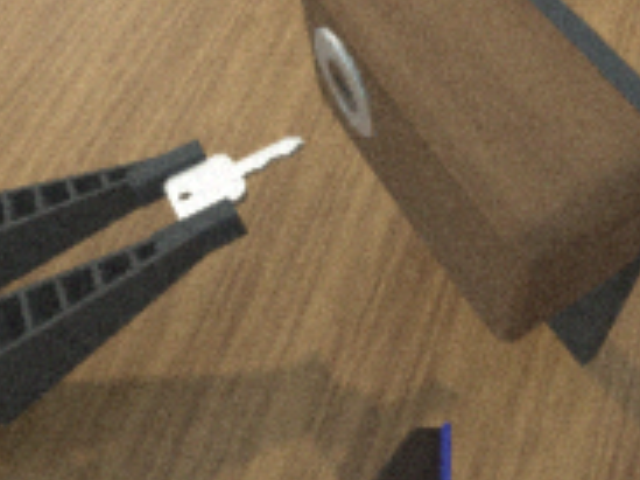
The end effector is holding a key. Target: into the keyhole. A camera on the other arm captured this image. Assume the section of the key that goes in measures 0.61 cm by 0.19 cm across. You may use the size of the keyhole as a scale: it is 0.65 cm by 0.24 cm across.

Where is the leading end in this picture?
x=301, y=141

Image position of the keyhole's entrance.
x=341, y=85

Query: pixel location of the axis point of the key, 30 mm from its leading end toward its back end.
x=201, y=192

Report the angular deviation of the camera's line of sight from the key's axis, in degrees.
82°

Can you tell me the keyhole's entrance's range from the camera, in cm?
15.9 cm

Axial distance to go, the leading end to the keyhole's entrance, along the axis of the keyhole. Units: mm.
4 mm

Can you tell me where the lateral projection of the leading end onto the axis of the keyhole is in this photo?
x=325, y=93

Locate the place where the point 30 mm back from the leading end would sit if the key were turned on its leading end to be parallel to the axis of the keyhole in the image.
x=201, y=192

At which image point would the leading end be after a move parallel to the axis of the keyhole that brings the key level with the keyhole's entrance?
x=313, y=135

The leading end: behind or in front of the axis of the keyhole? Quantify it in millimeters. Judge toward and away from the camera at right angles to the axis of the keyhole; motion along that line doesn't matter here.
Can't tell exactly from this view: somewhere between 54 mm behind and 68 mm behind. I'd look again from closer, or from another side.

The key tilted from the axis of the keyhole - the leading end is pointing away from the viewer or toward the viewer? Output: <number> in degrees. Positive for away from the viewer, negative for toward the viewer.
0

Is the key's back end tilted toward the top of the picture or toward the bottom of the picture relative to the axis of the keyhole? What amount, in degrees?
0°

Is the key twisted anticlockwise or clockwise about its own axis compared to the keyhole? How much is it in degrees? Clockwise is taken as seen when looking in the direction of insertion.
Unclear from this view: probably between 17° clockwise and 54° anticlockwise. I'd look again from closer, or from another side.

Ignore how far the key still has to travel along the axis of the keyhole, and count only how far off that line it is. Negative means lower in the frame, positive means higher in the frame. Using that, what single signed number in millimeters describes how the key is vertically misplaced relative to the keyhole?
-7 mm

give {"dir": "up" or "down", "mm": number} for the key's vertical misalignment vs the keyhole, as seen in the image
{"dir": "down", "mm": 7}

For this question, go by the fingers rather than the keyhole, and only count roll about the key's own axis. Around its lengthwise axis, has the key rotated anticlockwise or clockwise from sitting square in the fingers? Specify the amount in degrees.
Can't tell exactly from this view: somewhere between 9° clockwise and 62° anticlockwise. I'd look again from closer, or from another side.

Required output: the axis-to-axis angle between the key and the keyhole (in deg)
0°
